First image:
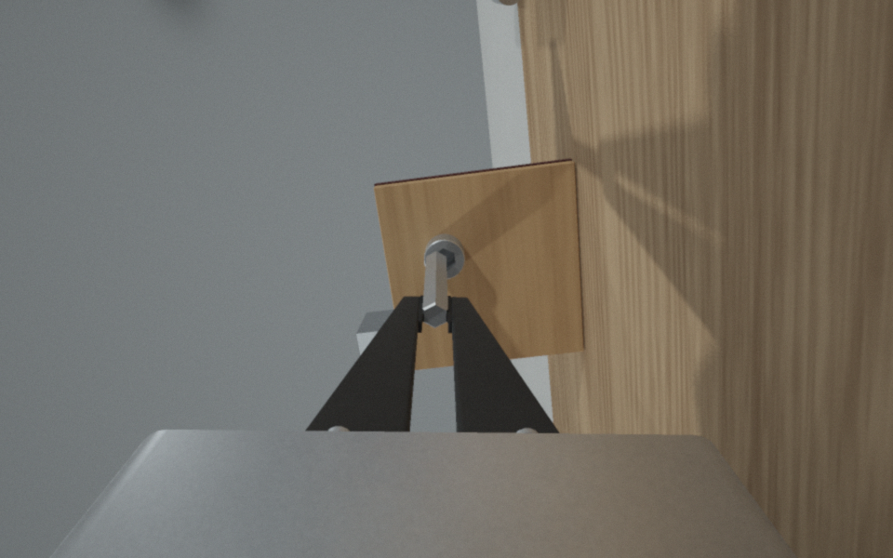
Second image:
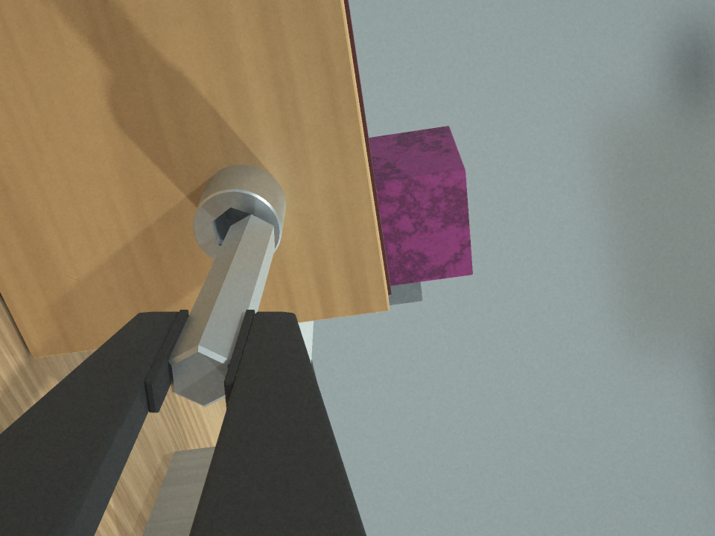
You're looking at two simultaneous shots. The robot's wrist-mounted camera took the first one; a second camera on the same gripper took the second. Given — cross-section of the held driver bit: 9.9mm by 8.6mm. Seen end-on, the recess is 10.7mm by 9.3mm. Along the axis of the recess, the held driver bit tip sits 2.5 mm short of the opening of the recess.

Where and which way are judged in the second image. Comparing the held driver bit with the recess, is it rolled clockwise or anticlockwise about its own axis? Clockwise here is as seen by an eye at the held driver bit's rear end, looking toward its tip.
clockwise
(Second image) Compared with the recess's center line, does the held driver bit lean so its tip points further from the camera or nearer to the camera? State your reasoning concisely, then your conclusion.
Tip at x=253, y=236
50 mm back along its center line: x=202, y=374
If it were straight, that would be at x=213, y=407
The difference has a component of 28.6 px nearer to the camera
At about 5.53 px/mm, that's 28.6 / 5.53 = 5.2 mm
Its rear end leans asin(5.2 / 50) = 6° that way, so its tip points further from the camera
Final answer: further
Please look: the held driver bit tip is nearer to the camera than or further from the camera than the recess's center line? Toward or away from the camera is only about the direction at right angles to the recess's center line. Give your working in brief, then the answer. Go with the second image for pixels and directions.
The second image: tip at x=253, y=236, recess at x=237, y=230
The first image: tip at x=436, y=261, recess at x=444, y=260
Let g be the gap along the axis, d the offset away from the second image's camera, and s the offset to the right in the second image
s ≈ 3.4 mm
In the second image it looks 0.2 mm out along the axis: 0.49 g + 0.87 d - 0.02 s = 0.2
In the first image it looks 0.7 mm out along the axis: 0.25 g - 0.93 d - 0.28 s = 0.7
Solving: g = 2.5 mm, d = -1.1 mm
Final answer: nearer
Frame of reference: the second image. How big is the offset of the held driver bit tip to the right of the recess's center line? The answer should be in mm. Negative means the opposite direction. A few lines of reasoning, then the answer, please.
Tip at x=253, y=236, recess at x=237, y=230
Gap along the axis ≈ 2.5 mm
Pushed straight in, it lands at x=254, y=230
Its miss has a component of 17.1 px to the right
Scale that way ≈ 4.97 px/mm
Offset = 17.1 / 4.97 = 3.4 mm
Final answer: 3.4
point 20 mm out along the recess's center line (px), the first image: x=444, y=272
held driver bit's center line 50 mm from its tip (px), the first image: x=435, y=314
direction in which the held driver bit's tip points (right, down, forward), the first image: [-0.01, -0.40, 0.92]
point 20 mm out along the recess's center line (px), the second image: x=222, y=282
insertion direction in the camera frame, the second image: [-0.02, -0.52, 0.86]
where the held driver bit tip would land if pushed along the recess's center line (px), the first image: x=436, y=259
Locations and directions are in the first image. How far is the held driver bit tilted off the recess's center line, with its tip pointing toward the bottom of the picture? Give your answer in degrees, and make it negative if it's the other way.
-7
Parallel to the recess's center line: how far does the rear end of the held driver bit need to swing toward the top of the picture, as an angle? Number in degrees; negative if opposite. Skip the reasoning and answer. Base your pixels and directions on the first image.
7
